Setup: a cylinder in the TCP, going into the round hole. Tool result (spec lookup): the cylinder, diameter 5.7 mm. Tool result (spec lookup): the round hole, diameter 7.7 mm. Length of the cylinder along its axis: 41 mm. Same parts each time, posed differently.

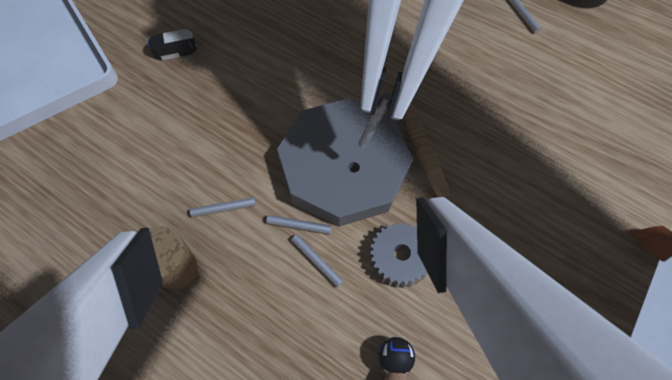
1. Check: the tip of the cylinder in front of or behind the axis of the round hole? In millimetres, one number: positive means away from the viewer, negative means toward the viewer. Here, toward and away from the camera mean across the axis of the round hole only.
2.6
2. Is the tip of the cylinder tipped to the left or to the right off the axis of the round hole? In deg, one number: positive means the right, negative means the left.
-14
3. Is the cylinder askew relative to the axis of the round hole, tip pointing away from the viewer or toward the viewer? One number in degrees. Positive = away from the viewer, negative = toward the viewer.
-10
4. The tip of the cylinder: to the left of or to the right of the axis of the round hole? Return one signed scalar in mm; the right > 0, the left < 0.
3.7
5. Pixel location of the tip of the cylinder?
(362, 144)

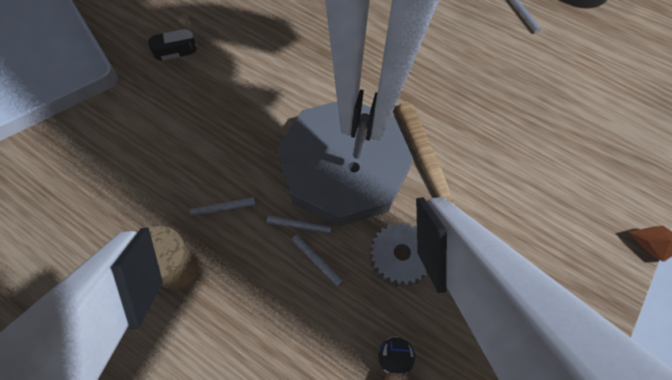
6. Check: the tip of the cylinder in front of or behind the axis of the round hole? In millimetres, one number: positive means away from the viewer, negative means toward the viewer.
0.8
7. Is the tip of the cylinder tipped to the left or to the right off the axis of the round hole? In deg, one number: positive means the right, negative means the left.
-3
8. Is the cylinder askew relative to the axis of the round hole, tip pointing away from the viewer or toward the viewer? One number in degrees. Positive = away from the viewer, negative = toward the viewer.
0
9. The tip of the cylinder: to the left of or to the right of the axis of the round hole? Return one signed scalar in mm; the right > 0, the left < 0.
1.3
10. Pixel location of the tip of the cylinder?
(357, 154)

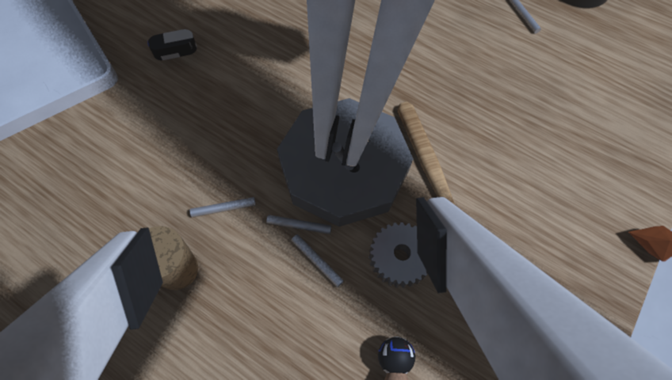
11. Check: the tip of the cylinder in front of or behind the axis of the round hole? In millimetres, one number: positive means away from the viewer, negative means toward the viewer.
-3.5
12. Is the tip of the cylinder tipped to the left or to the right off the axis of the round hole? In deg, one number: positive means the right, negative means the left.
11
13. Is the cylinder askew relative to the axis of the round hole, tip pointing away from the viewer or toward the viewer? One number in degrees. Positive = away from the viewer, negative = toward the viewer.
14
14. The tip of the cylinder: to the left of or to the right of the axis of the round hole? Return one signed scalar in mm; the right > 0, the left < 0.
-2.8
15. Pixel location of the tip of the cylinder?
(349, 165)

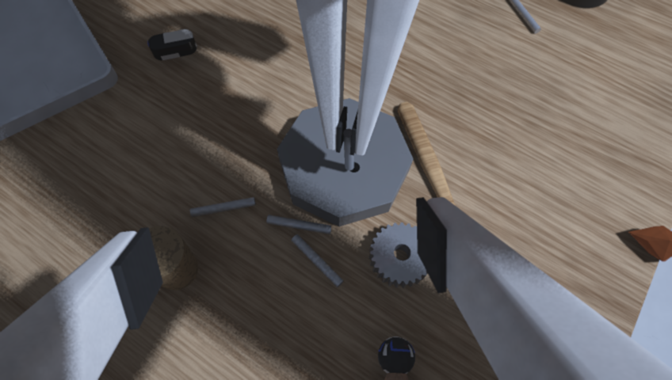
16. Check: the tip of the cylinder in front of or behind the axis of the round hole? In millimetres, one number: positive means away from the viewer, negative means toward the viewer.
-2.2
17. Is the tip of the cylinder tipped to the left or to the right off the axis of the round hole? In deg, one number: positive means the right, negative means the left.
3
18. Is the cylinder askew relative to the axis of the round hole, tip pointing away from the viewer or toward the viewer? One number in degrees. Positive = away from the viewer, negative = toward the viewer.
2
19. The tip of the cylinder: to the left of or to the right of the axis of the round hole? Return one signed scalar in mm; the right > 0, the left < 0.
-2.9
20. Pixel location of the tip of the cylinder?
(349, 166)

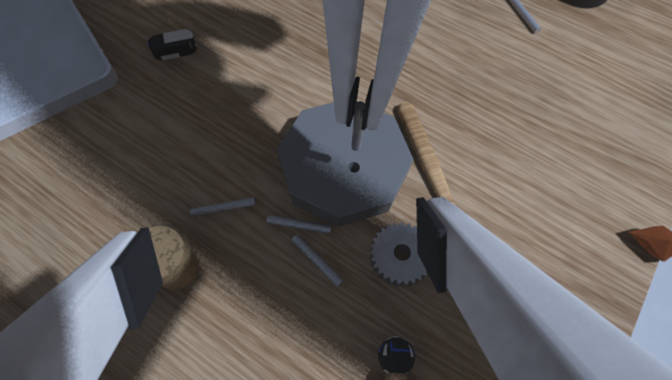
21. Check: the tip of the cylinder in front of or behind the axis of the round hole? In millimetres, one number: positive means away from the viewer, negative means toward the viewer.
0.0
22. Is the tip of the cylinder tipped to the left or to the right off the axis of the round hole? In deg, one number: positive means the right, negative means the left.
0
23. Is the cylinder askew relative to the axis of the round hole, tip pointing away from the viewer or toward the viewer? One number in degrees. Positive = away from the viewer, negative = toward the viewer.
0
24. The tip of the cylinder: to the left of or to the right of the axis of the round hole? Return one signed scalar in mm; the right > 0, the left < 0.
0.0
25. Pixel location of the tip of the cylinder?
(356, 146)

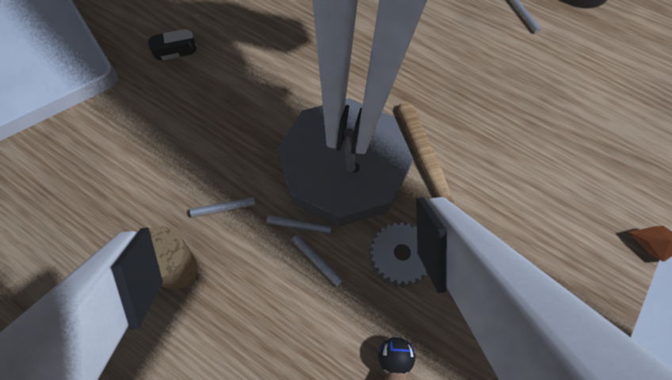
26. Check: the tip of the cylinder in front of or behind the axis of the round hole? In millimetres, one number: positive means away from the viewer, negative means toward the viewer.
-3.3
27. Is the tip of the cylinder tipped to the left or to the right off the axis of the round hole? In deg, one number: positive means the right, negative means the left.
4
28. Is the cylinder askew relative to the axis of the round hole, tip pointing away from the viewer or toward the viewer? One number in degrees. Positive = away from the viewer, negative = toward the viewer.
-1
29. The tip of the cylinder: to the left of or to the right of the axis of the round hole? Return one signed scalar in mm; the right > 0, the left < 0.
-1.9
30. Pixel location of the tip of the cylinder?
(350, 168)

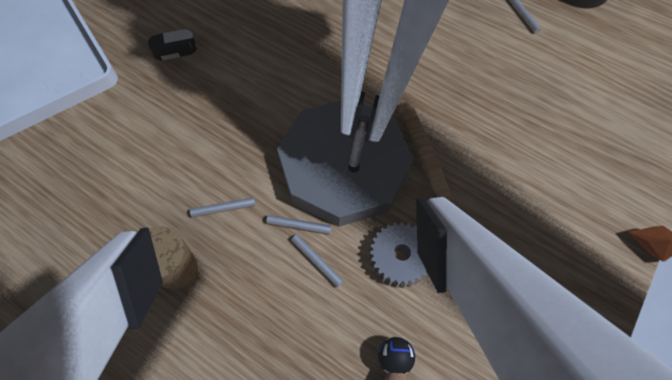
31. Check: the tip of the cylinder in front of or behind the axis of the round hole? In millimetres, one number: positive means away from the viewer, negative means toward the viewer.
-3.2
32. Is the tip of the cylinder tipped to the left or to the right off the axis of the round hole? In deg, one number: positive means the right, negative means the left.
-5
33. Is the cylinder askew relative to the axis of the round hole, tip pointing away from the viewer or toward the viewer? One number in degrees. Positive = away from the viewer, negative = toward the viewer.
-9
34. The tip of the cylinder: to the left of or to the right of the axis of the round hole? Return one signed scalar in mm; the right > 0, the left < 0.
-0.5
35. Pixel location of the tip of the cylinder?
(353, 163)

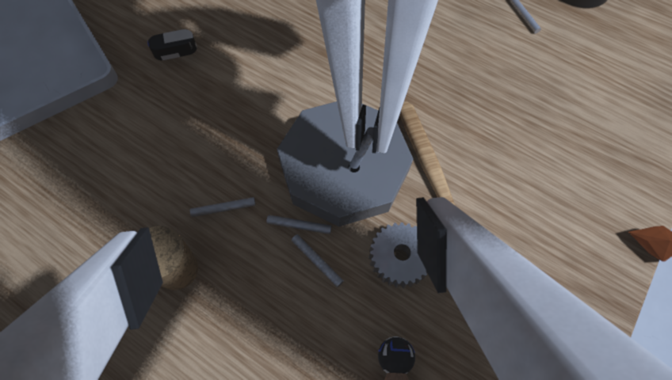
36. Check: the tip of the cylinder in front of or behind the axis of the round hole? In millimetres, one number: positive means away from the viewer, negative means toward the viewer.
0.1
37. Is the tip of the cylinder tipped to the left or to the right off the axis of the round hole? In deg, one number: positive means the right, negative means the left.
-11
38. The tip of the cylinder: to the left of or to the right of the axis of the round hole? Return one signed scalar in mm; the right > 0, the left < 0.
0.0
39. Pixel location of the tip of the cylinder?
(354, 164)
